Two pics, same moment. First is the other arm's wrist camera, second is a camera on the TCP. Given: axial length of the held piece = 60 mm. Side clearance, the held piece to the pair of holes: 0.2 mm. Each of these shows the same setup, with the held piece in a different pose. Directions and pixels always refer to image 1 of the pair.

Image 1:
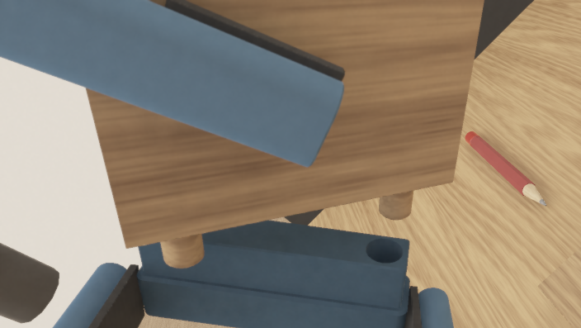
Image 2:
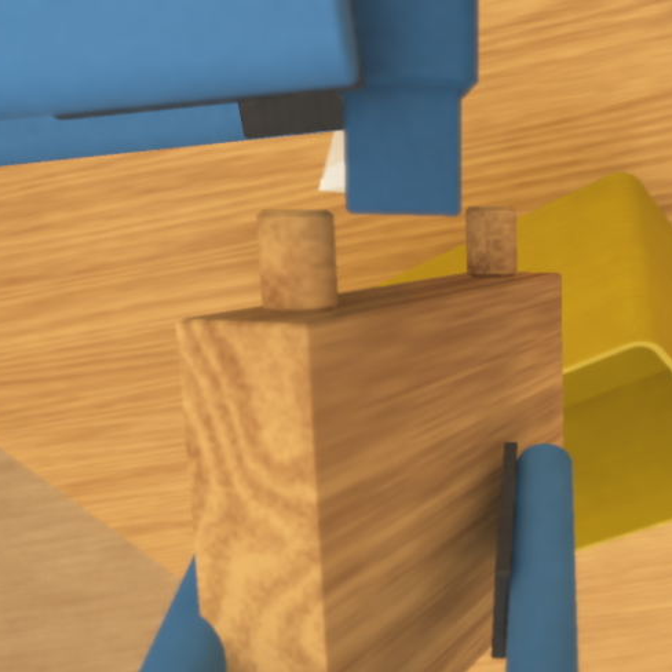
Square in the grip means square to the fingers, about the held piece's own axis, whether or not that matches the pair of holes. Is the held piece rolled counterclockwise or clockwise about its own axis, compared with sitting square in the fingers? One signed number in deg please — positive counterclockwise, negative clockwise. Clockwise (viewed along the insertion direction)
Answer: 23
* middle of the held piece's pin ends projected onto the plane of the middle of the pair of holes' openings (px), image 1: [297, 234]

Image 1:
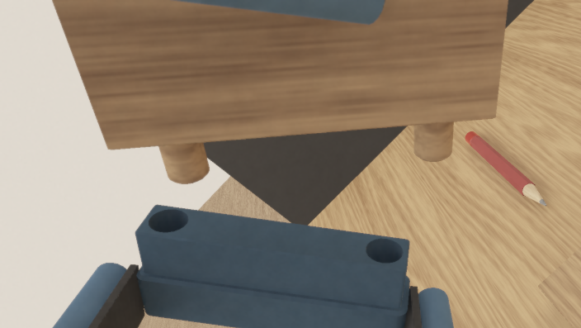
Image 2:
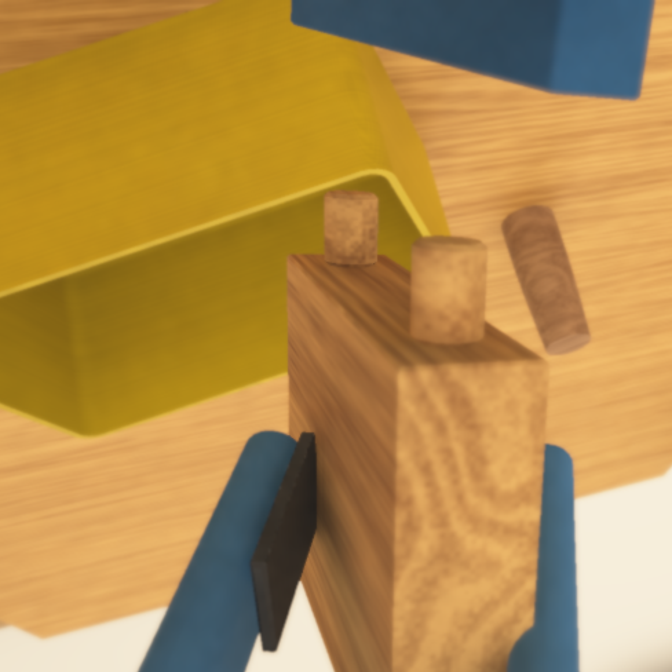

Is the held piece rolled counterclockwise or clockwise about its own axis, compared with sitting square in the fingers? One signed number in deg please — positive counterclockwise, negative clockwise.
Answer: -23
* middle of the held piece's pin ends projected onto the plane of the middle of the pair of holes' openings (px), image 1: [312, 240]

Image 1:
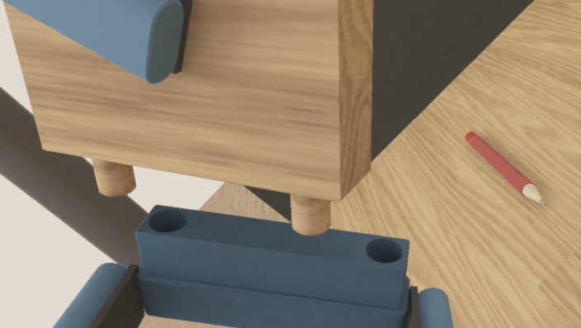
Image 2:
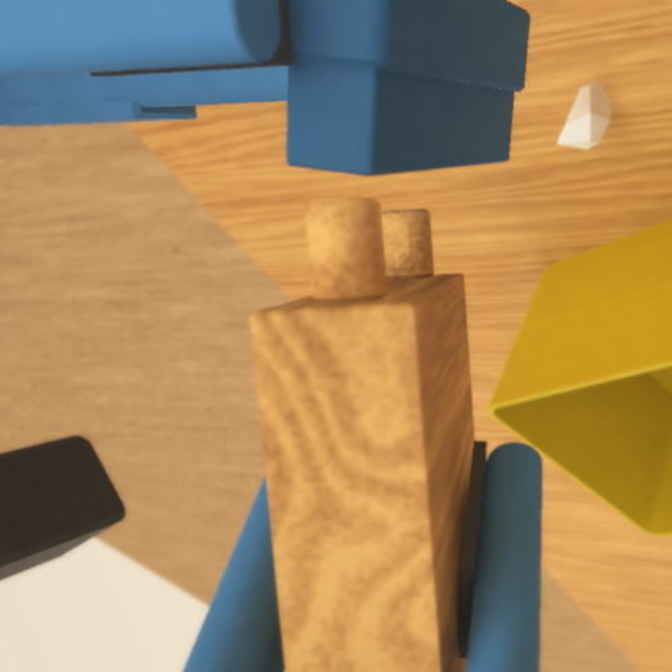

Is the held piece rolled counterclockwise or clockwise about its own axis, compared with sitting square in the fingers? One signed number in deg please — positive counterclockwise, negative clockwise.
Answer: 0
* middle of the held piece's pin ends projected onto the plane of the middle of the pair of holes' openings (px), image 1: [212, 226]

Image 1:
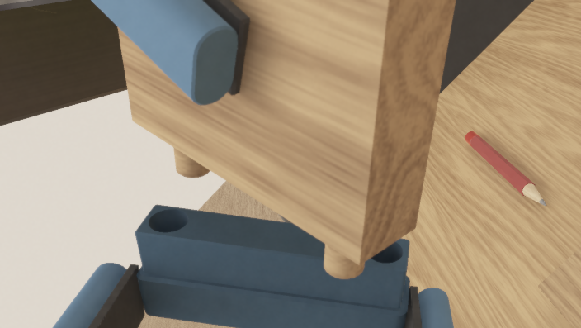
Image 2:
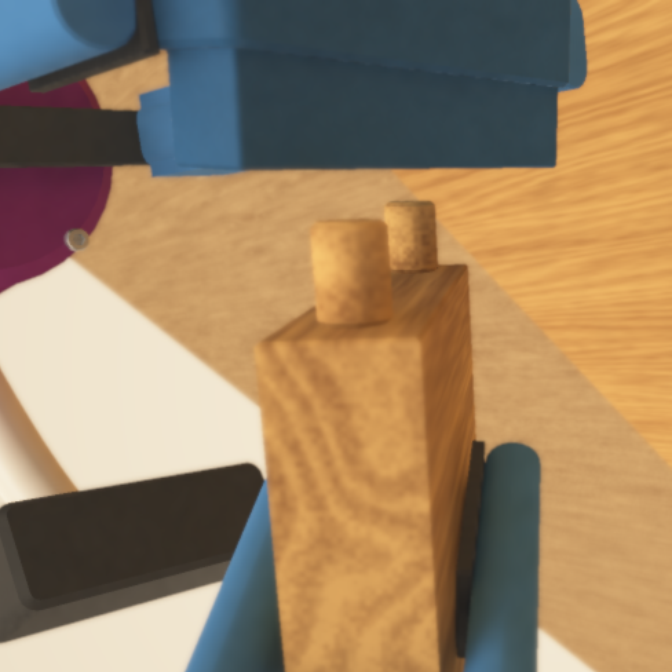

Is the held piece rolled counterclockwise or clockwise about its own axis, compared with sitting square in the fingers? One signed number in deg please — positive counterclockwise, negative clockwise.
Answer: 0
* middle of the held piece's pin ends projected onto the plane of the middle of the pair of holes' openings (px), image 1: [262, 233]

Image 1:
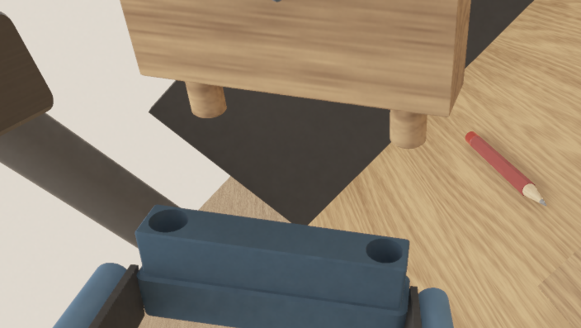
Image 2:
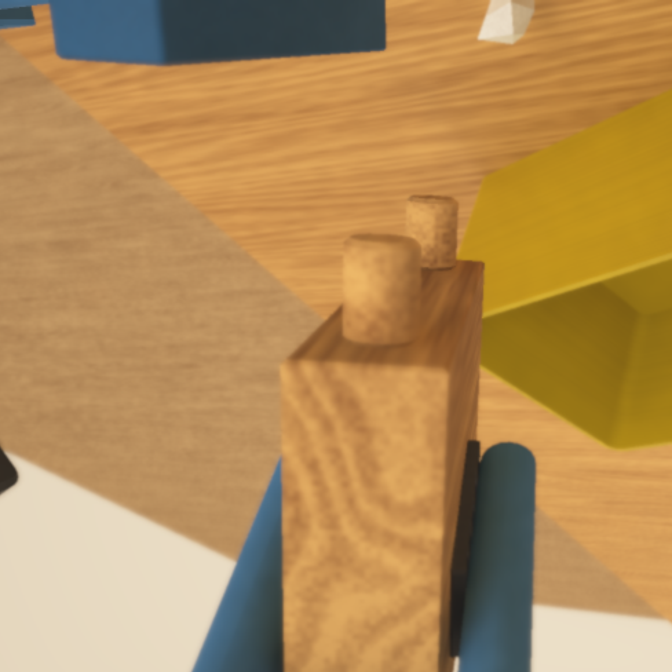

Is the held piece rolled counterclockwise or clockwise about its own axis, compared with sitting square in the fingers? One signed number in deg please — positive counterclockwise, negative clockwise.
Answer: 0
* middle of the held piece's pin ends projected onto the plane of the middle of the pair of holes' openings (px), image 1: [304, 191]
